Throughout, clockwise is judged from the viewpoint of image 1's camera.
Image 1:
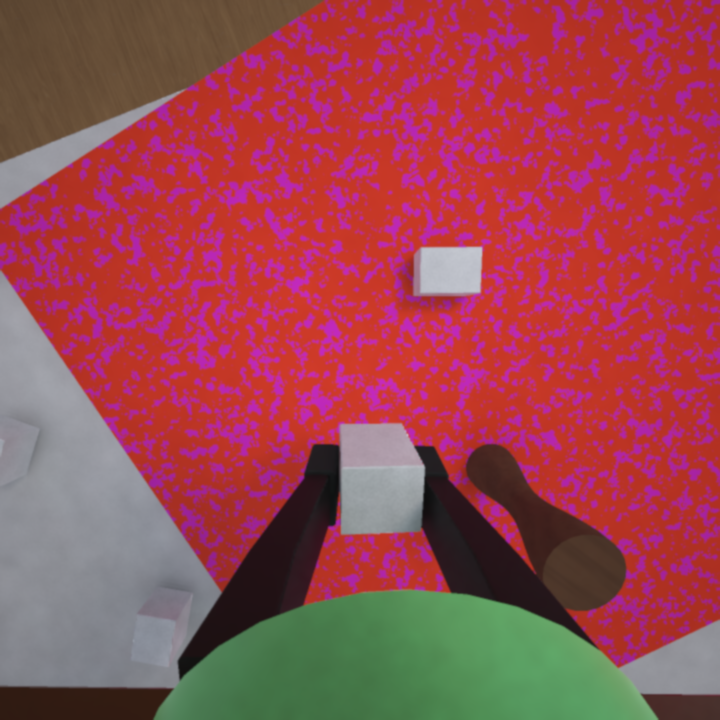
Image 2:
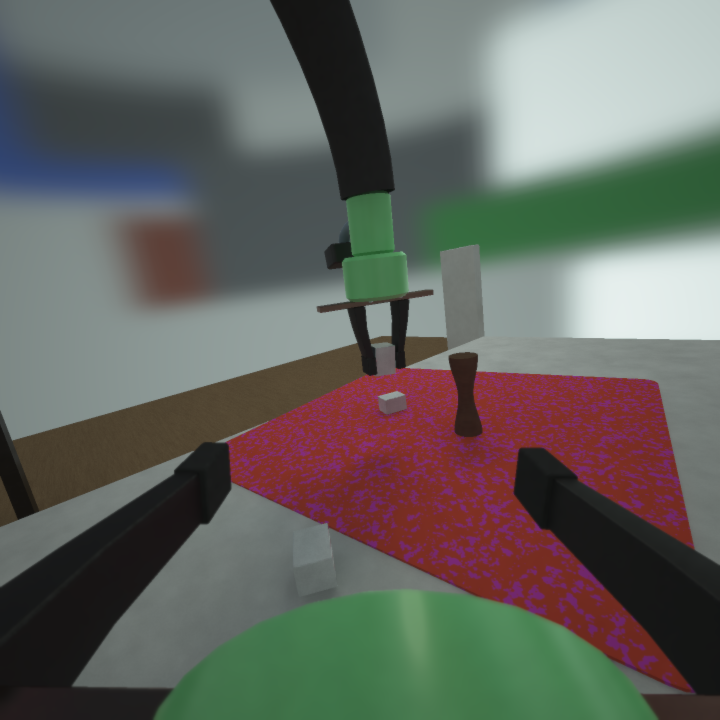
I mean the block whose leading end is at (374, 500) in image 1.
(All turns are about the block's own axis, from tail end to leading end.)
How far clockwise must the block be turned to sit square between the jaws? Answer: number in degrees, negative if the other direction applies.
4
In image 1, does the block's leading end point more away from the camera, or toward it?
away
